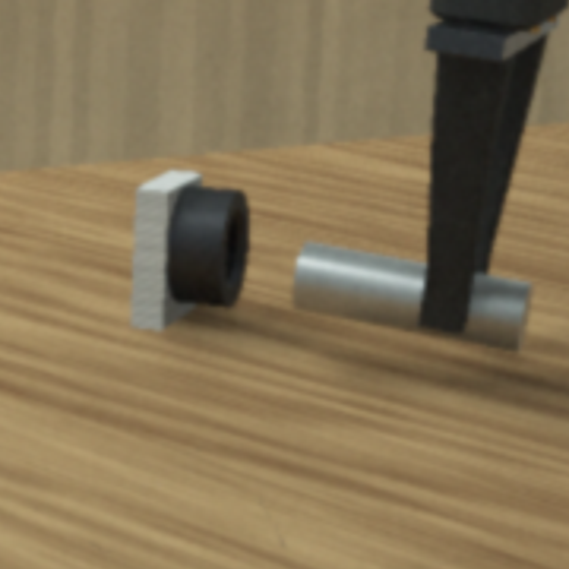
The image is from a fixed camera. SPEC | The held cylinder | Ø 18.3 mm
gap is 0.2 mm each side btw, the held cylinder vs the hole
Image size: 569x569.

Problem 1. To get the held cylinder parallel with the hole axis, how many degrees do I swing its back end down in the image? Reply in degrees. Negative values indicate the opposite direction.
-5.2
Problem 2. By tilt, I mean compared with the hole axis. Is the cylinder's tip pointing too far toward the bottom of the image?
No
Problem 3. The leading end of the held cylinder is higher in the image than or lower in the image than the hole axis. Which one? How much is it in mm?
lower, 5.6 mm
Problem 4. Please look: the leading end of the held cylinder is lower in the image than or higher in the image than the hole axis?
lower
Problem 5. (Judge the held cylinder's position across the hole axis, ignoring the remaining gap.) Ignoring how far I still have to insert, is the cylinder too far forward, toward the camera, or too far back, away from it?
It's too far forward.
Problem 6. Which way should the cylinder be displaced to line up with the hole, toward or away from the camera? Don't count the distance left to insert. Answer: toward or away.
away
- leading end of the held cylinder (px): [301, 275]
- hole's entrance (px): [235, 248]
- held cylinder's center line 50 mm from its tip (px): [489, 311]
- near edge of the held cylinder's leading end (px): [294, 275]
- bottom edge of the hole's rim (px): [232, 281]
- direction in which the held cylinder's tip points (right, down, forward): [-0.94, -0.19, 0.27]
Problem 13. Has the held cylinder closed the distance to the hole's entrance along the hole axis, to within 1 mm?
no
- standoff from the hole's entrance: 27.0 mm
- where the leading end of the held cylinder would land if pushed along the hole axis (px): [202, 266]
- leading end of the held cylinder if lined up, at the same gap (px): [329, 257]
